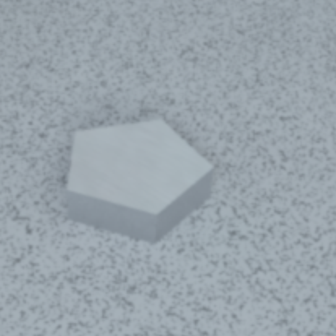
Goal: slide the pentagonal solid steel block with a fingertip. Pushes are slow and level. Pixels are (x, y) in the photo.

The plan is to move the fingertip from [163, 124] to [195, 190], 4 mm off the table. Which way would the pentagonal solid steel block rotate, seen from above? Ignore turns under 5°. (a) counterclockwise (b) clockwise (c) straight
b
